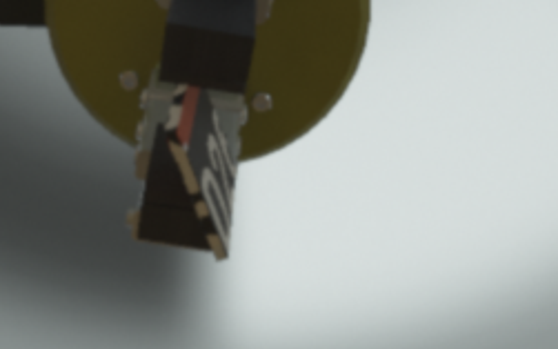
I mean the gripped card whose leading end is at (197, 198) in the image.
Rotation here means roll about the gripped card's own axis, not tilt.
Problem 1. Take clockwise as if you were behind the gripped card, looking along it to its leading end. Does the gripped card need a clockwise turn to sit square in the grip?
No
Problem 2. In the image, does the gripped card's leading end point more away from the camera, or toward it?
Toward
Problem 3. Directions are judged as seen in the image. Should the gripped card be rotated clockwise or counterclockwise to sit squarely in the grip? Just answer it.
Clockwise
